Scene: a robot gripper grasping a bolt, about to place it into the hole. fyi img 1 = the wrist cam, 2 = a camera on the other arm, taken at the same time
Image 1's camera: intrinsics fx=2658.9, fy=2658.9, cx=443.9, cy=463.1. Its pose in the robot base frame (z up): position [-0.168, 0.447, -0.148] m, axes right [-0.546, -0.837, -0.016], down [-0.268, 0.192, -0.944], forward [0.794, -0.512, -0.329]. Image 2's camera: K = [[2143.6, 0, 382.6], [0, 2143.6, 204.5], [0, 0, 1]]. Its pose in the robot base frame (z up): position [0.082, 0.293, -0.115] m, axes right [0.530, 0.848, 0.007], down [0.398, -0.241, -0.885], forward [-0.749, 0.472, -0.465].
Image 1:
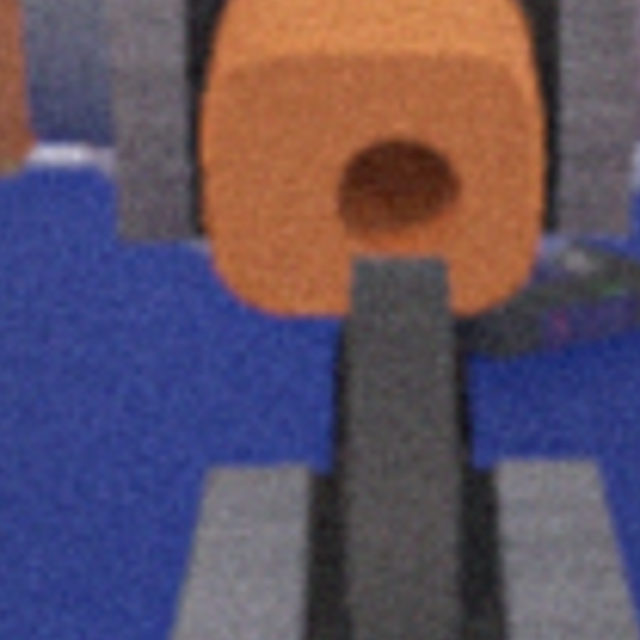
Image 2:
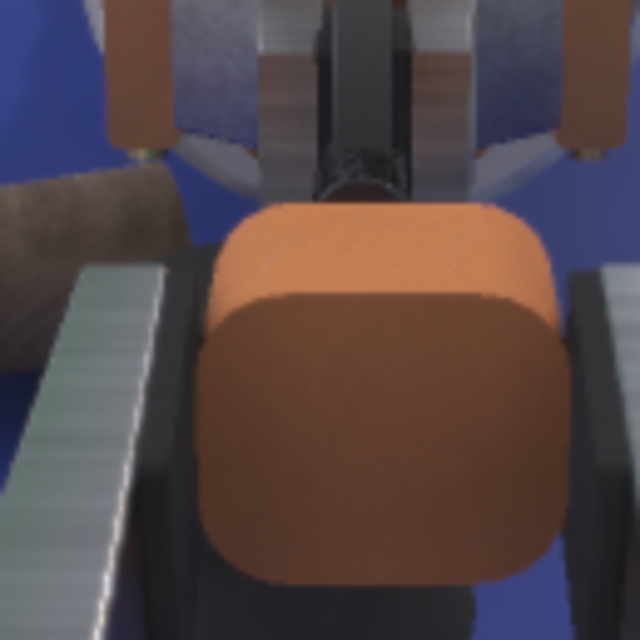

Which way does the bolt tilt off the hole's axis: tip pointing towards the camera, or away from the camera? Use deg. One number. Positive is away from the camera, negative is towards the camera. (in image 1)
-5

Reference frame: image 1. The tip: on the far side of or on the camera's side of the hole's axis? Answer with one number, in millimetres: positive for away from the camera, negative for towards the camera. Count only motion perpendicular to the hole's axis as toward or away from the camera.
0.0
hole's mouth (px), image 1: (399, 197)
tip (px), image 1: (400, 343)
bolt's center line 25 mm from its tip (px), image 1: (404, 588)
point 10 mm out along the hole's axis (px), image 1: (400, 256)
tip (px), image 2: (361, 226)
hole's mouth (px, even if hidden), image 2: (357, 347)
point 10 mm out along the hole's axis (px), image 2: (359, 291)
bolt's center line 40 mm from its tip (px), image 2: (365, 114)
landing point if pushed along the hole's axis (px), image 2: (357, 347)
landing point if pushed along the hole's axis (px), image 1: (398, 197)
